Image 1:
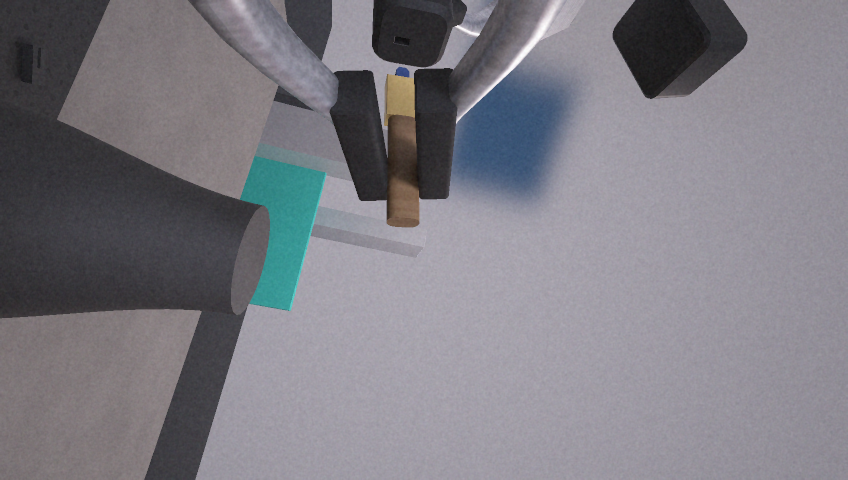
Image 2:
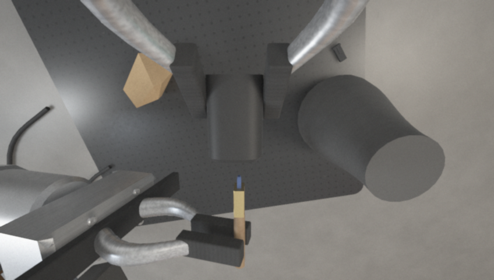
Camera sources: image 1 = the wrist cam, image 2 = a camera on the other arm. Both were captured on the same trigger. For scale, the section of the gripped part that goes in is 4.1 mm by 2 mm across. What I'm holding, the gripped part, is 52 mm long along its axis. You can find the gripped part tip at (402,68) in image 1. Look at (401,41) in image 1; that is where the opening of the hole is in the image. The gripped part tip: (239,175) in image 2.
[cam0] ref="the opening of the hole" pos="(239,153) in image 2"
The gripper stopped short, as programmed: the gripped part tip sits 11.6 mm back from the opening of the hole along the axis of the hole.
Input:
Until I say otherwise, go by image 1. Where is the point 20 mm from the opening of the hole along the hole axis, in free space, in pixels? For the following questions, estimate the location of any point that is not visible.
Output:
(402,90)
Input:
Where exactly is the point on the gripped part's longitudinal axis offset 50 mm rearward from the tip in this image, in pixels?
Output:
(403,216)
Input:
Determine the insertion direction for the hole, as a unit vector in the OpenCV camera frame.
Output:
[-0.02, -0.92, 0.39]
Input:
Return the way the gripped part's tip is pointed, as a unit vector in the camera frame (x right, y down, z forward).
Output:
[-0.03, -0.92, 0.39]
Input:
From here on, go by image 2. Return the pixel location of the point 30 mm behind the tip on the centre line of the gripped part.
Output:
(239,228)
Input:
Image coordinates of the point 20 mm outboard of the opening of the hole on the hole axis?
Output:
(239,191)
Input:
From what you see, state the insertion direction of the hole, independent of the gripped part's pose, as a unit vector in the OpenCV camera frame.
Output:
[0.00, -0.97, -0.25]
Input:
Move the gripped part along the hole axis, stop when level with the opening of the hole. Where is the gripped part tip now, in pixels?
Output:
(238,153)
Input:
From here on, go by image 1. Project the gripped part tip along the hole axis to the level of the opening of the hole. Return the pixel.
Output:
(402,40)
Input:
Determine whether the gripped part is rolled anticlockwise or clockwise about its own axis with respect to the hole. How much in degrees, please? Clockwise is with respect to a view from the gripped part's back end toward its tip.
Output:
0 deg
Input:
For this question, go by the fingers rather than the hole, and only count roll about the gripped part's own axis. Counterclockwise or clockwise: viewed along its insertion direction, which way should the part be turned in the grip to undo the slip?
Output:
It should be turned counterclockwise in the grip.
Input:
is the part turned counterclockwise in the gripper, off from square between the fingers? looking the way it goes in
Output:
no
